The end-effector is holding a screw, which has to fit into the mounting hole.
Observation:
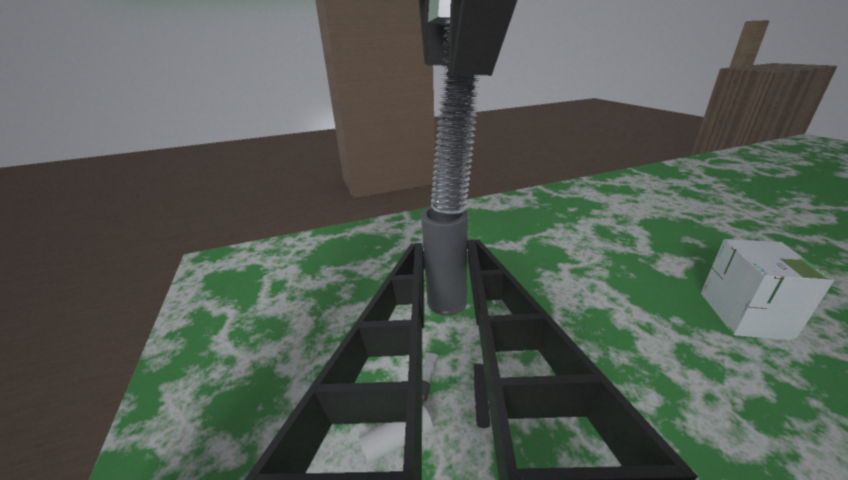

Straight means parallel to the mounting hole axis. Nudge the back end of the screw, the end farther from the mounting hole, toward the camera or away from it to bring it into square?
Toward the camera

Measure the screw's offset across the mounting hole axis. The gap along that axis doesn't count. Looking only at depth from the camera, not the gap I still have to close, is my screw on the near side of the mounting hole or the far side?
It's on the near side.

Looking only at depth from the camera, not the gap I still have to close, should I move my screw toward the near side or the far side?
Toward the far side.

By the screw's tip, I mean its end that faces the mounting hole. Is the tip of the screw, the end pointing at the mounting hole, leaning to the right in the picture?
No

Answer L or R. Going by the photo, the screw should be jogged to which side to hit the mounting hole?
L
